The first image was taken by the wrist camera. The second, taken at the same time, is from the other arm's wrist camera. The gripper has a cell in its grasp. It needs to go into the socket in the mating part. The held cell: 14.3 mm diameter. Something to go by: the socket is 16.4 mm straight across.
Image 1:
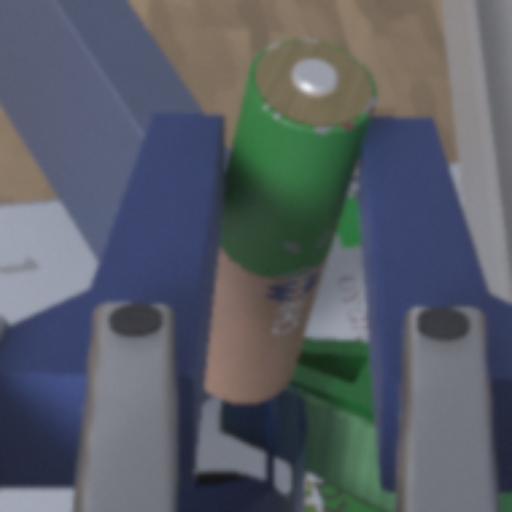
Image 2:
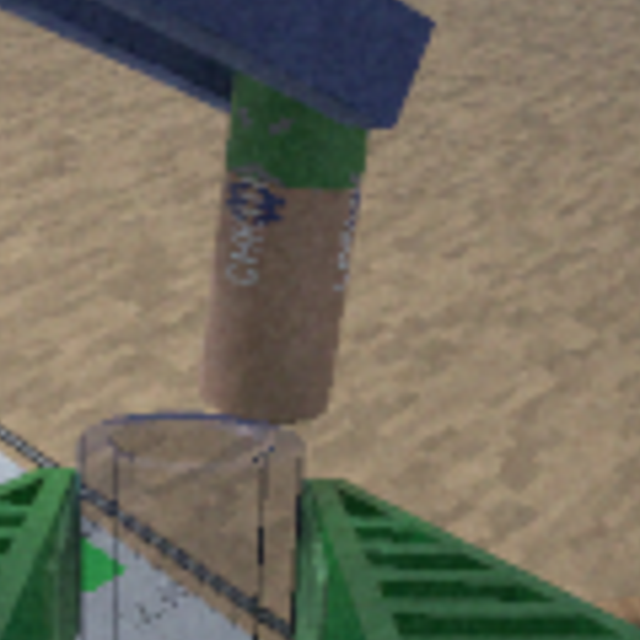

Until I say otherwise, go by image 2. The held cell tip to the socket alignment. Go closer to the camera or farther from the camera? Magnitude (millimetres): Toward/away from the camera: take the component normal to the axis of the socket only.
Farther, 0.2 mm
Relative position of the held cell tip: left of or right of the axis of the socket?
Right
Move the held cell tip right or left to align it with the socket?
Left
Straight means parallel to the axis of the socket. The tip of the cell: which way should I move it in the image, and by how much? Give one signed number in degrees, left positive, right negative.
-5°
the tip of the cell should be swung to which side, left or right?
right
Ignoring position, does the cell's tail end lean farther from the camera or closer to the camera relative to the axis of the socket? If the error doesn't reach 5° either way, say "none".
Closer
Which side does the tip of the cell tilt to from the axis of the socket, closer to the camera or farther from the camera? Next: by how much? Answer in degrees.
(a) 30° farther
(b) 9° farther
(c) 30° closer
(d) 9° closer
b
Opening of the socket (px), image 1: [210, 423]
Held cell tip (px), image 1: [239, 357]
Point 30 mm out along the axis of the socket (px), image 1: [204, 272]
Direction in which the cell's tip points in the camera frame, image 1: [-0.19, 0.76, 0.62]
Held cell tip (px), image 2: [263, 399]
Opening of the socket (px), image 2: [192, 439]
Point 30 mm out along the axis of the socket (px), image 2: [201, 162]
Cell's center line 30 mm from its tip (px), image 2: [300, 125]
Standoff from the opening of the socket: 4.8 mm
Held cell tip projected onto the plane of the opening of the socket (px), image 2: [261, 442]
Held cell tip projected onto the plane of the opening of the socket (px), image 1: [240, 379]
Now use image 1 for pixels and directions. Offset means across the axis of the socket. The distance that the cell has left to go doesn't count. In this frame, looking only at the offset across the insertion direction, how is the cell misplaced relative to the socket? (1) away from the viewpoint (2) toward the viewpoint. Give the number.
1
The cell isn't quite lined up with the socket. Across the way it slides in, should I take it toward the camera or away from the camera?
toward
